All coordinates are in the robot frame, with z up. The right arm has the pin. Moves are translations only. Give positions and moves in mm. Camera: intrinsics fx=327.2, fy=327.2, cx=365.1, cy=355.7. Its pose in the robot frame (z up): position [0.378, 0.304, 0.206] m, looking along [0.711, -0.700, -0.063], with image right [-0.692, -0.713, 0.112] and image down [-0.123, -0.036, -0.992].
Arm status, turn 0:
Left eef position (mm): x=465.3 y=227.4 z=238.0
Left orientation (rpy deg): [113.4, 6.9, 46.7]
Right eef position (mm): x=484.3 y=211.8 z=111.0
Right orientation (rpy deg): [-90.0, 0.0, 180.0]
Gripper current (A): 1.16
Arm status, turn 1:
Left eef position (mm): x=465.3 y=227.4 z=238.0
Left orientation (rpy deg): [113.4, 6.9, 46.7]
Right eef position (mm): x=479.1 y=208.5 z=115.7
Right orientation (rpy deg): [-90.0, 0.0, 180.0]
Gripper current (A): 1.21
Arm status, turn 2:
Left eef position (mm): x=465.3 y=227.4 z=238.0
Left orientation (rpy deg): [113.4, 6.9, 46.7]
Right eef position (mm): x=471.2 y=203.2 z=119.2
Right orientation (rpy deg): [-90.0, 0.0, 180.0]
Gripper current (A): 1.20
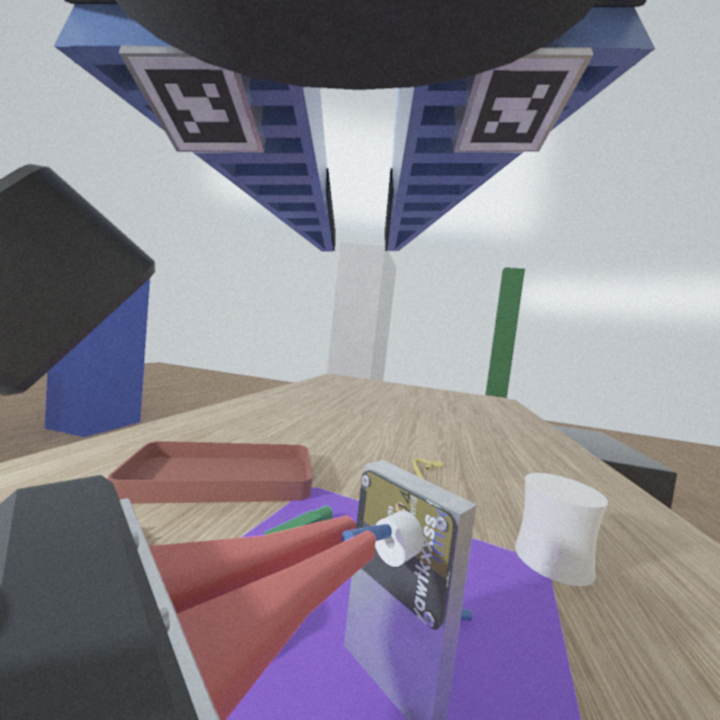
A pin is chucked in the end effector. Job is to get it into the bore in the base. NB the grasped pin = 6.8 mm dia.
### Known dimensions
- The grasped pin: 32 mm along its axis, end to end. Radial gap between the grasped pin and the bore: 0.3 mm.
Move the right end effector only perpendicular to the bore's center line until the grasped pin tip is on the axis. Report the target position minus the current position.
x=3.0 y=0.0 z=-10.3
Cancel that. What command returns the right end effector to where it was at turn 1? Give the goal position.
x=479.1 y=208.5 z=115.7
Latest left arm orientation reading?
[113.4, 6.9, 46.7]
